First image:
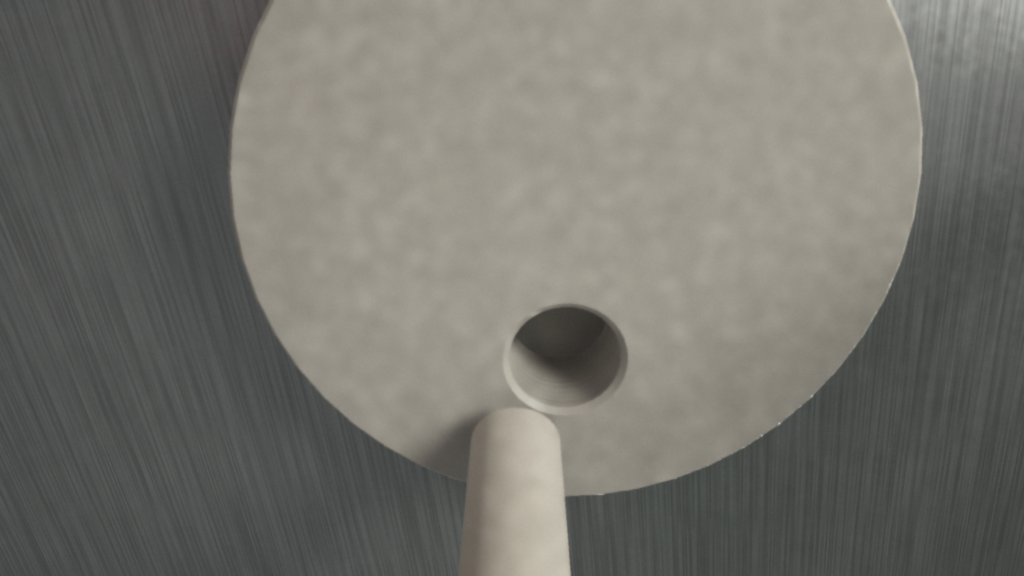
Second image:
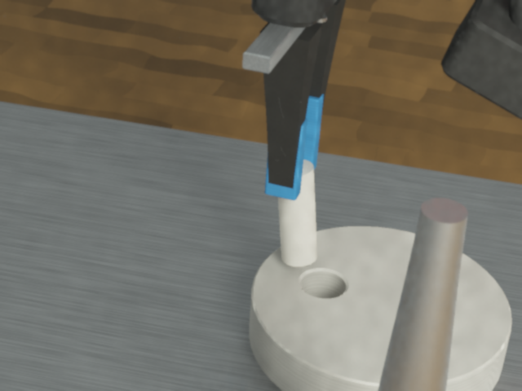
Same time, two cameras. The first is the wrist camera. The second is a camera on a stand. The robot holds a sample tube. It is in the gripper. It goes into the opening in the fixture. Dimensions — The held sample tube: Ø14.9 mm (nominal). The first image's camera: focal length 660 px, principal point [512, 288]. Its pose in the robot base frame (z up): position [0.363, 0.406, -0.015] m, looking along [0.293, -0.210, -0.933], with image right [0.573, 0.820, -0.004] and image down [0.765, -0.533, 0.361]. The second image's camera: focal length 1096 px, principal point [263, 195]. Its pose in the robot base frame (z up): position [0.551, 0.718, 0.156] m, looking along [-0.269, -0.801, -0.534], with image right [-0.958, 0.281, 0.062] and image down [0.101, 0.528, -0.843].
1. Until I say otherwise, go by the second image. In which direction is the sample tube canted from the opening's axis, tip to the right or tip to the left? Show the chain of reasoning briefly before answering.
Tip at [299, 258]
20 mm back along its center line: [297, 217]
If it were straight, that would be at [303, 218]
The difference has a component of 6.1 px to the left
At about 2.45 px/mm, that's 6.1 / 2.45 = 2.5 mm
Its back end leans asin(2.5 / 20) = 7° that way, so its tip points to the right
So: right
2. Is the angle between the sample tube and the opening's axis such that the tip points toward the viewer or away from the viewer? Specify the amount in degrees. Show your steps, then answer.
If it were straight, the sample tube would be seen about 55° from end-on
It's seen about 57° from end-on
Its back end leans 57 - 55 = 2° away from the viewer, so its tip points toward the viewer
So: 2° toward
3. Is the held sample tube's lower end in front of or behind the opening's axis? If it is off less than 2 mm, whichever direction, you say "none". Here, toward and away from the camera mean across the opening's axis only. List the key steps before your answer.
The second image: tip at [299, 258], opening at [323, 282]
The first image: tip at [515, 438], opening at [565, 361]
Let g be the gap along the axis, d the offset away from the second image's camera, and s the offset to the right in the second image
s ≈ -11.0 mm
In the second image it looks 8.9 mm out along the axis: 0.8 g + 0.6 d + 0.01 s = 8.9
In the first image it looks -10.3 mm across the axis (right is positive): -1.0 d - 0.06 s = -10.3
Solving: g = 3.0 mm, d = 11.0 mm
So: behind
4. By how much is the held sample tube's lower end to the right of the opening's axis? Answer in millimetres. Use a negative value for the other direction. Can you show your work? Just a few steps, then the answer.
Tip at [299, 258], opening at [323, 282]
Gap along the axis ≈ 3.0 mm
Pushed straight in, it lands at [298, 264]
Its miss has a component of 26.4 px to the left
Scale that way ≈ 2.41 px/mm
Offset = 26.4 / 2.41 = 11.0 mm
So: -11.0
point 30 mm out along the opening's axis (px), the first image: [582, 473]
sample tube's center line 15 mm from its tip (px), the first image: [515, 506]
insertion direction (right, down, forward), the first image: [0.00, -0.36, 0.93]
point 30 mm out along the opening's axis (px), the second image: [330, 222]
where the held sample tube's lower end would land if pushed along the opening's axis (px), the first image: [515, 428]
